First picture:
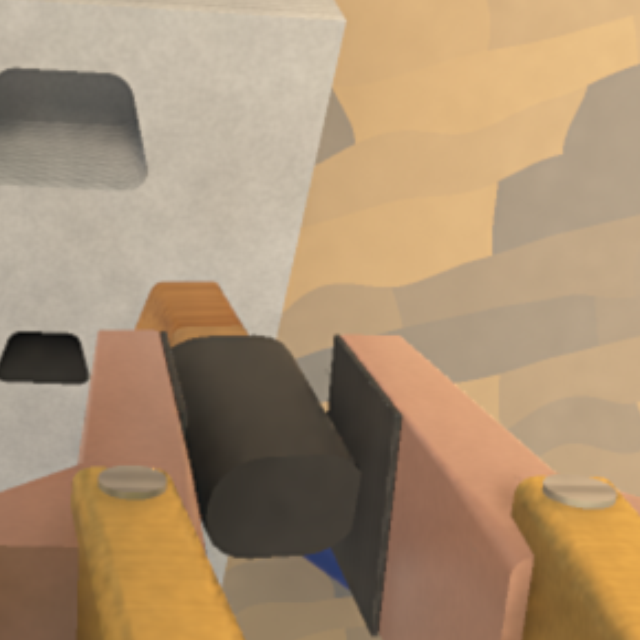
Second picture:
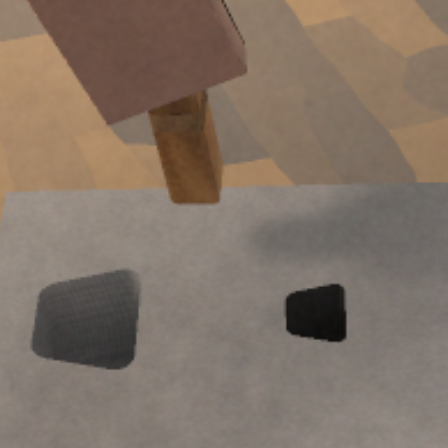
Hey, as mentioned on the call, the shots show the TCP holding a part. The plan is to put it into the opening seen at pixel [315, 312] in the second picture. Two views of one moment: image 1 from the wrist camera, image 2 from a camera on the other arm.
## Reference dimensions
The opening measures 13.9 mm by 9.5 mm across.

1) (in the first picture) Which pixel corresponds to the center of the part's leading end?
[182, 308]
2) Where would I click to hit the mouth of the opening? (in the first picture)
[43, 358]
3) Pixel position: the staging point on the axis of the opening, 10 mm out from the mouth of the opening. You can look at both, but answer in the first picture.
[43, 402]
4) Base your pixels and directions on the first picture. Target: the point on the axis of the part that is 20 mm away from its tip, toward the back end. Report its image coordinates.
[224, 390]
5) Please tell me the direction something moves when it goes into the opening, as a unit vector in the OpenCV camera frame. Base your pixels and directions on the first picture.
[-0.04, -0.61, 0.80]
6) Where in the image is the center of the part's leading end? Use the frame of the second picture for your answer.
[197, 187]
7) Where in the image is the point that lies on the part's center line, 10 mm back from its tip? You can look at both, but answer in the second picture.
[183, 129]
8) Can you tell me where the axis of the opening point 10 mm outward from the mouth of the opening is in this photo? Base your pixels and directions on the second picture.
[314, 262]
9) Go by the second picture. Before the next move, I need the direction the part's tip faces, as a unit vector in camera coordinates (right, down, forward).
[0.13, 0.73, 0.67]
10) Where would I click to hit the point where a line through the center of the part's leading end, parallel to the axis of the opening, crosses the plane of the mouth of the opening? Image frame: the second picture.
[203, 248]
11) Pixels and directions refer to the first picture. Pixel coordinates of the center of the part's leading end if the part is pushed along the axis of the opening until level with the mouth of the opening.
[173, 257]
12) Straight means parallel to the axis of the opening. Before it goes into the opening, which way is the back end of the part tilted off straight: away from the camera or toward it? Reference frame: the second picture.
The back end is tilted 8° away from the camera.
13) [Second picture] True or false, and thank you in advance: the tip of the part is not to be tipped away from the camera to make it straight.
False
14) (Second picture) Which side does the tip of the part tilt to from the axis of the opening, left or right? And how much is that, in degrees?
7° right
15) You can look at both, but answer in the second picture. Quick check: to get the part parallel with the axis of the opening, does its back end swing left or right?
Right
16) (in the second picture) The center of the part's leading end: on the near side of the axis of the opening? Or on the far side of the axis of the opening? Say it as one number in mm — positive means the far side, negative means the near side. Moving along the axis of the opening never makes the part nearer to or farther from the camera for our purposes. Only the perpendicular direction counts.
18
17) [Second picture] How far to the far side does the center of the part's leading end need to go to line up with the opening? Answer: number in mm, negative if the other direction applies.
-18
